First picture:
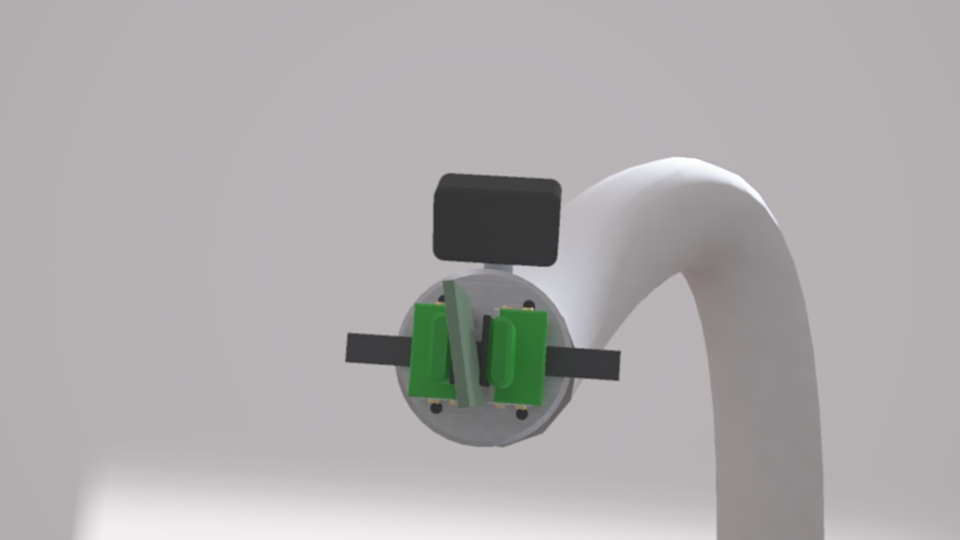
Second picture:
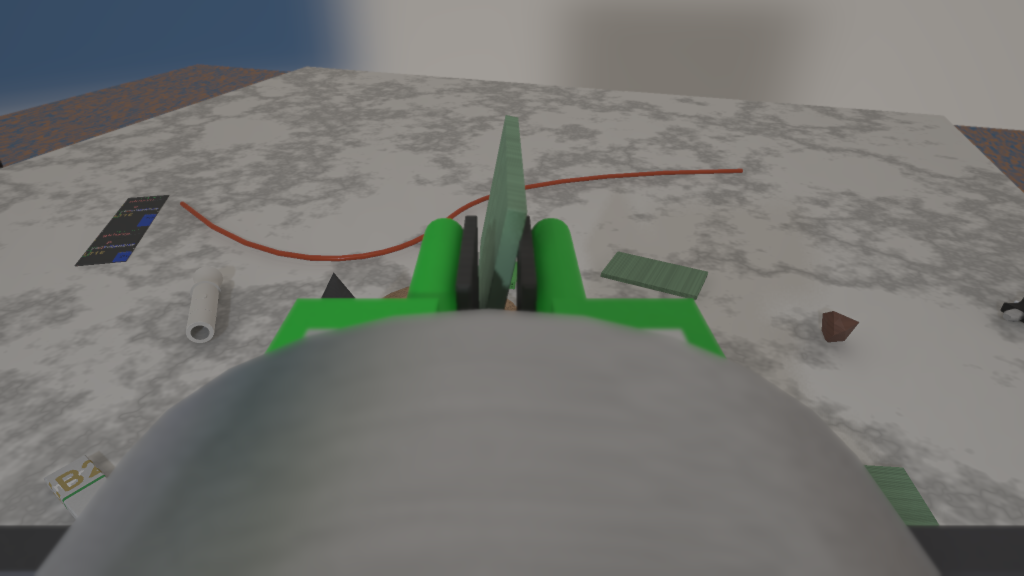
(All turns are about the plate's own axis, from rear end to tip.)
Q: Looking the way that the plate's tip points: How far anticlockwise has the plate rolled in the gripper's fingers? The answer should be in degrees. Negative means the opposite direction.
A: -11
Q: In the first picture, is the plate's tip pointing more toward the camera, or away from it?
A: toward
